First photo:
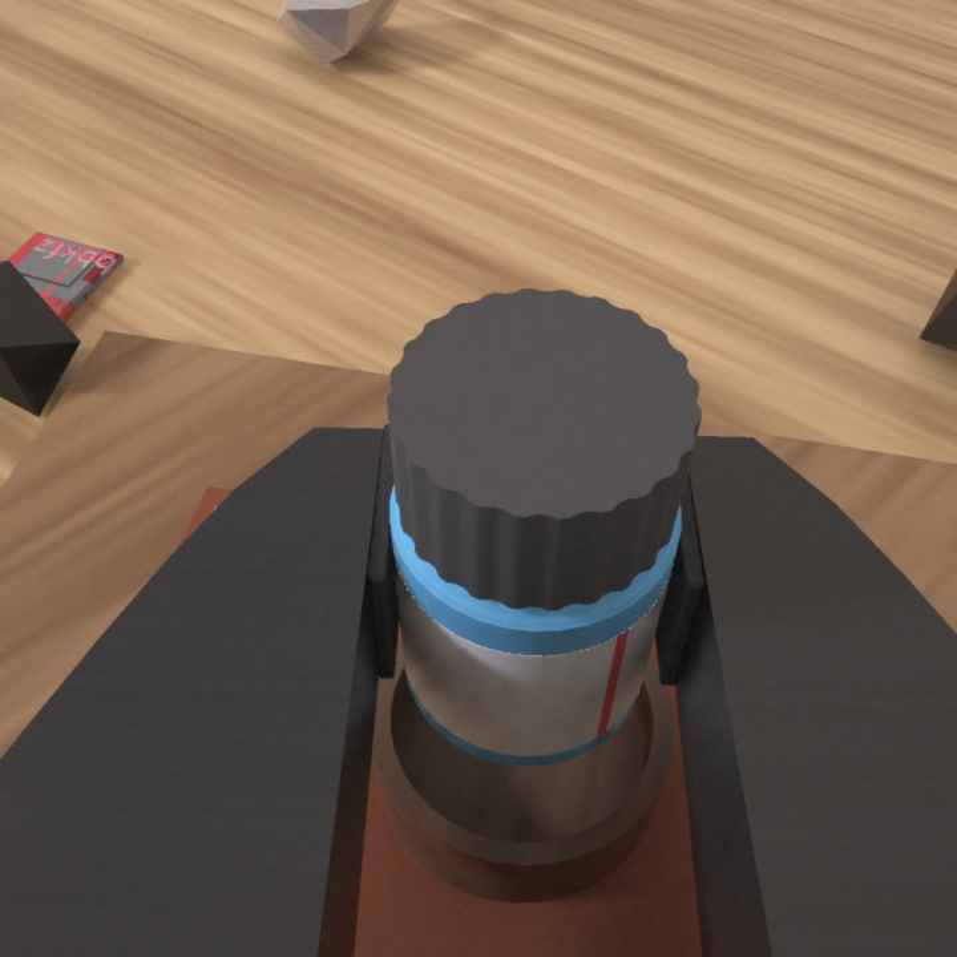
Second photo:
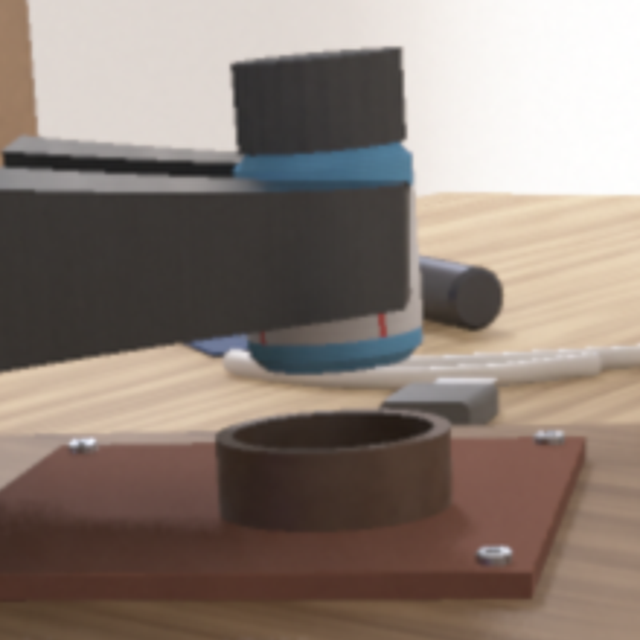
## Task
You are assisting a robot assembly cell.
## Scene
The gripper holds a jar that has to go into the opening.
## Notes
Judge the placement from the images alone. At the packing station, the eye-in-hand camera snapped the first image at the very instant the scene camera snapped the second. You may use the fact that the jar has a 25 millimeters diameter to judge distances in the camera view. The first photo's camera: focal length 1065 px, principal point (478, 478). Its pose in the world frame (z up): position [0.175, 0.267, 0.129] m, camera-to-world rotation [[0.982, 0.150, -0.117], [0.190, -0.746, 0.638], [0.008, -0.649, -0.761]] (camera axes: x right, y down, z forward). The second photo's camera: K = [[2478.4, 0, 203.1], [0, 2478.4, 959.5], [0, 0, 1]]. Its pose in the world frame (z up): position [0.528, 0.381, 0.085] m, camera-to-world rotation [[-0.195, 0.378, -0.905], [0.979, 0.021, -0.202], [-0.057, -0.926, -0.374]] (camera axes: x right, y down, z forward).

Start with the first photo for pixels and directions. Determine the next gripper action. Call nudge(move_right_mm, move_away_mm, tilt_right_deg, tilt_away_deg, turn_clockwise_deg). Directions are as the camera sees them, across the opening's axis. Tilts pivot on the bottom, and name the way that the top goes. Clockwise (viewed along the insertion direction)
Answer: nudge(0.3, -0.9, 0, 2, 0)
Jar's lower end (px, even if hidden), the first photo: (523, 662)
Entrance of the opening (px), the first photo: (521, 713)
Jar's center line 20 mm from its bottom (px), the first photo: (531, 555)
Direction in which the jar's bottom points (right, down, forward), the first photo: [-0.01, 0.63, 0.78]
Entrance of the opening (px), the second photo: (332, 429)
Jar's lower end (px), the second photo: (336, 362)
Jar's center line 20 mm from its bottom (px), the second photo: (326, 218)
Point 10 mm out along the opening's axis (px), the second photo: (329, 359)
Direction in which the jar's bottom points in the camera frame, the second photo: [0.09, 0.92, 0.37]
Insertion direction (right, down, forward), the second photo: [0.06, 0.93, 0.37]
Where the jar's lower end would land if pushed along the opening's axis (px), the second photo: (338, 429)
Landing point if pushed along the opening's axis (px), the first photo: (519, 706)
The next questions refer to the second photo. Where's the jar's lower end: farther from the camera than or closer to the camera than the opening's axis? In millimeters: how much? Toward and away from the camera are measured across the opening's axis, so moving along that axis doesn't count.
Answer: 0.2 mm farther
